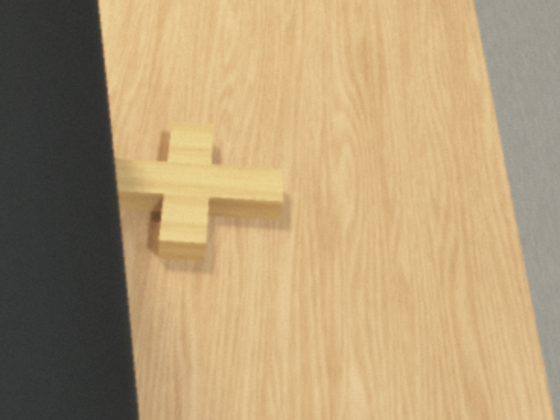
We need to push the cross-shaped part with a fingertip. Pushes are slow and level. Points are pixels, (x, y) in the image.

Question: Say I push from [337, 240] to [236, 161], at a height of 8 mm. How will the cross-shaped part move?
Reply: It slides, and turns counterclockwise by about 25° (seen from above).
